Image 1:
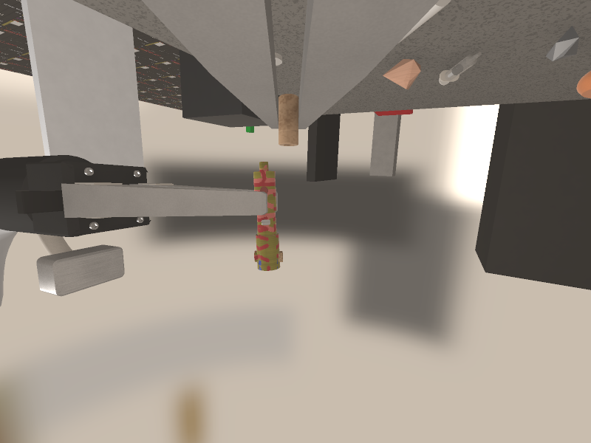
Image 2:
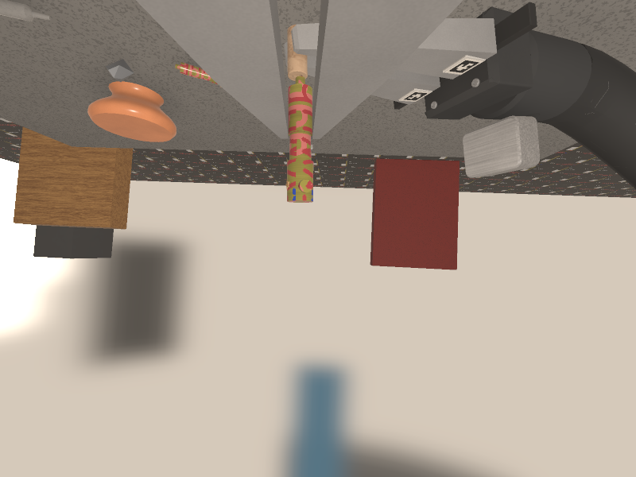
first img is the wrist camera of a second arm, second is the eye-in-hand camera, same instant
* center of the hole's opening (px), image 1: x=288, y=144
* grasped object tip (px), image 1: x=263, y=162
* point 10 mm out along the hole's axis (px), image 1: x=288, y=164
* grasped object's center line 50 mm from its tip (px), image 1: x=268, y=252
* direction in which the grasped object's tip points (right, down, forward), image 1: [-0.04, -0.99, -0.13]
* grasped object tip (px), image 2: x=300, y=78
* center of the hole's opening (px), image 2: x=297, y=76
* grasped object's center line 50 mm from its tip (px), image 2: x=300, y=183
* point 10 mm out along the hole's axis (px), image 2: x=297, y=95
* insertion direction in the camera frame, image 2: [-0.01, -1.00, 0.00]
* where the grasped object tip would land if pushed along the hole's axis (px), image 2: x=300, y=60
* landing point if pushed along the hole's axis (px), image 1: x=263, y=145
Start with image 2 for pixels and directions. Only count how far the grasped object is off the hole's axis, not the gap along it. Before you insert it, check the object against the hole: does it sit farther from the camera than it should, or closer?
Closer
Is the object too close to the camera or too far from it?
Too close
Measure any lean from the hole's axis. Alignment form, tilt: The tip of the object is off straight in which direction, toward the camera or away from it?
The tip is off straight by 2° toward the camera.
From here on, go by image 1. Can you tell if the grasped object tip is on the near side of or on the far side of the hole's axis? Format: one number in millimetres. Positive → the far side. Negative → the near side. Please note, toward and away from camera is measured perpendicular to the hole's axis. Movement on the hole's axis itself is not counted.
4
